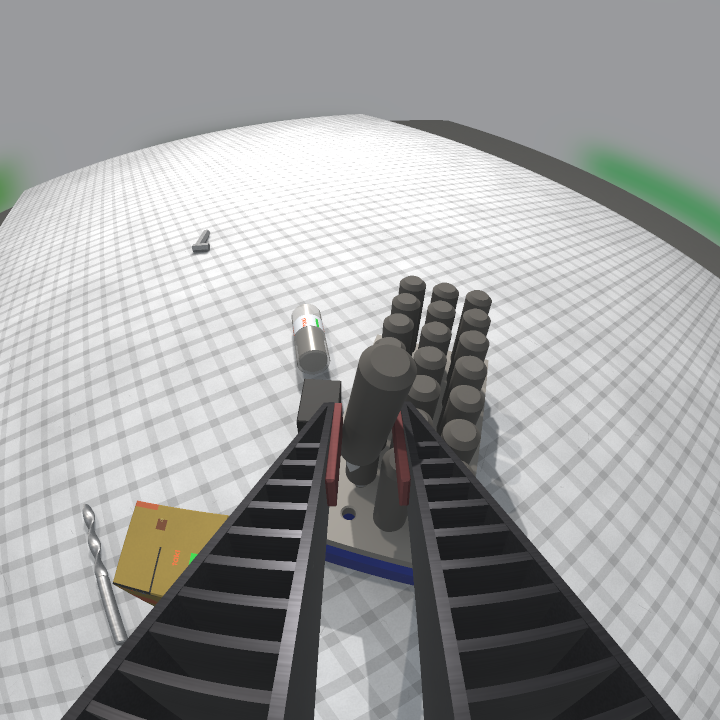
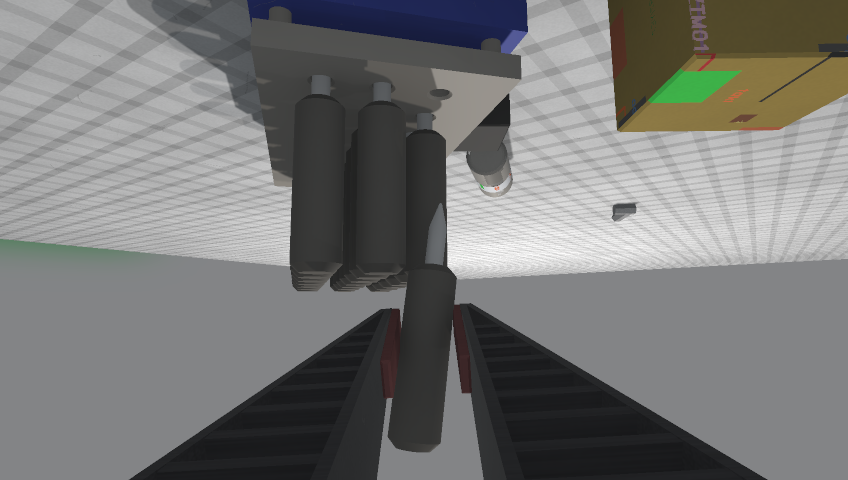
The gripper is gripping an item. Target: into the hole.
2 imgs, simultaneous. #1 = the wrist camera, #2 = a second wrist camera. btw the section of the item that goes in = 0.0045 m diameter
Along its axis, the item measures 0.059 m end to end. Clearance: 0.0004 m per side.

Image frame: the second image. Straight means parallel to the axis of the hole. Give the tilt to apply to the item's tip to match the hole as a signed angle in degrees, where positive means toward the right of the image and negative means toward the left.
-6.7°

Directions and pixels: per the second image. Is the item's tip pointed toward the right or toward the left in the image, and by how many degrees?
Toward the right, 6.7°

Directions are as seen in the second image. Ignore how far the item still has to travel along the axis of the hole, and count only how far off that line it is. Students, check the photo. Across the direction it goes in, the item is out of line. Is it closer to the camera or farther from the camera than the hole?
Farther

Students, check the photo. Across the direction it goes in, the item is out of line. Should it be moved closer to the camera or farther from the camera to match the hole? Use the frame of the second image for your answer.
Closer

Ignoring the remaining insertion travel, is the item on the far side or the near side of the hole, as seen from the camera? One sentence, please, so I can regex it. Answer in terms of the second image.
It is on the far side.

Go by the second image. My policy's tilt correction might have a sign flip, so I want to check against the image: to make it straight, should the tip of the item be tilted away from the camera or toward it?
The tip should be tilted toward the camera.

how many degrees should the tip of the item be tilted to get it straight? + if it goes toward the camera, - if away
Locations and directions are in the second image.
+8.0°
